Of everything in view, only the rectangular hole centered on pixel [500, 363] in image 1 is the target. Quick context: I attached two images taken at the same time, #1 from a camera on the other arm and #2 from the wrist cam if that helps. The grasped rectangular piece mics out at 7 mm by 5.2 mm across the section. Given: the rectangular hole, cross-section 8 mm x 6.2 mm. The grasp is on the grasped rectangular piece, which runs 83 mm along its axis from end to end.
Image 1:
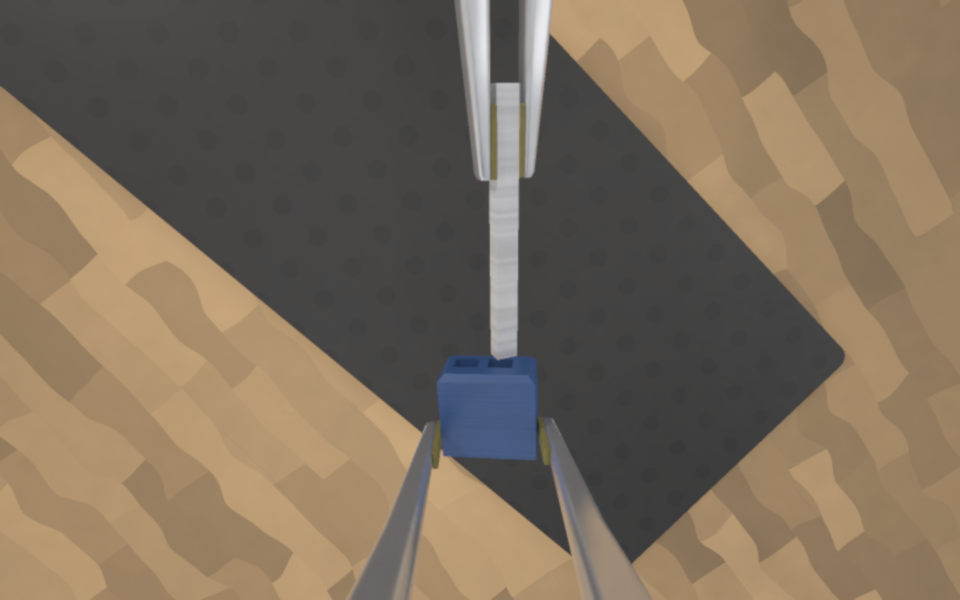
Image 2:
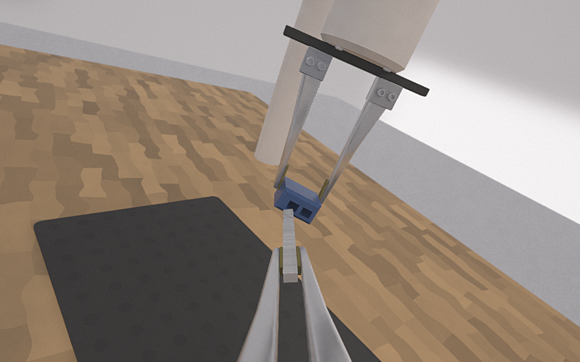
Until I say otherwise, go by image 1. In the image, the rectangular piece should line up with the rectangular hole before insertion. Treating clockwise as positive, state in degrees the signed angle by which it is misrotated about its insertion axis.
-32°
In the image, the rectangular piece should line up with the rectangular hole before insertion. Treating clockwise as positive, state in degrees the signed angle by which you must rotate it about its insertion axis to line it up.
+32°
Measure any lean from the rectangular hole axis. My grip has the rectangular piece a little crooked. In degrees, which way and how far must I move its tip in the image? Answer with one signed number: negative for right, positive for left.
-2°
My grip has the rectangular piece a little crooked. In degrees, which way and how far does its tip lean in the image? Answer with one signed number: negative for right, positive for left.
2°
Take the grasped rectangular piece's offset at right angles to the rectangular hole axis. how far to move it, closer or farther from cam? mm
closer, 5.6 mm
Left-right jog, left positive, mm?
1.2 mm
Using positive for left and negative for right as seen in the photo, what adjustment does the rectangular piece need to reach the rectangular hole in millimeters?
+1.2 mm
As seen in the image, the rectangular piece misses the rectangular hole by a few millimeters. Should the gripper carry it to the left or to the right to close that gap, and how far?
To the left, 1.2 mm
